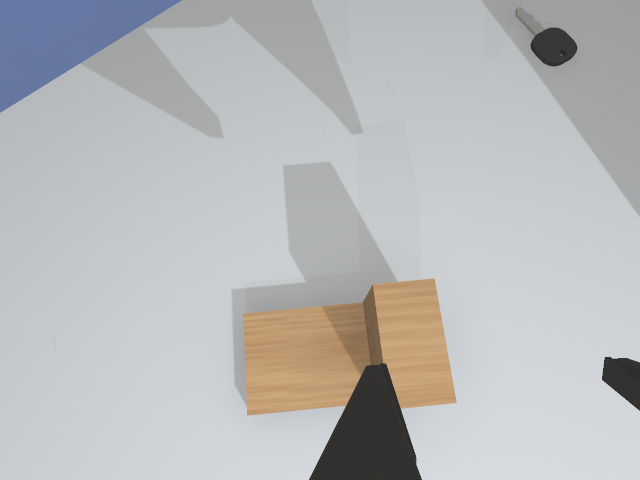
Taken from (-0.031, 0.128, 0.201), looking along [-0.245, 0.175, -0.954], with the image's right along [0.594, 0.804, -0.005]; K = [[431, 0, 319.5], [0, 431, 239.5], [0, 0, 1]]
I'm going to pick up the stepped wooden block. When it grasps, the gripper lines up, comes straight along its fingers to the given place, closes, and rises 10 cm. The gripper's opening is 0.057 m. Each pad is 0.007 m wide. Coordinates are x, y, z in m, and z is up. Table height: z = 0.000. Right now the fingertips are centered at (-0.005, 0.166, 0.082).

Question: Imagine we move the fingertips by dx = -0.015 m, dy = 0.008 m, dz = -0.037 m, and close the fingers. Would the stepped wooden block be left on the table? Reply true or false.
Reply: false

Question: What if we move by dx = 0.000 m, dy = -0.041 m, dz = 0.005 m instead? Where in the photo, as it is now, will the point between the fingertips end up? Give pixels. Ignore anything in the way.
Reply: (374, 479)

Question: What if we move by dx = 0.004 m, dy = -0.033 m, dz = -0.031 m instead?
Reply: (387, 446)
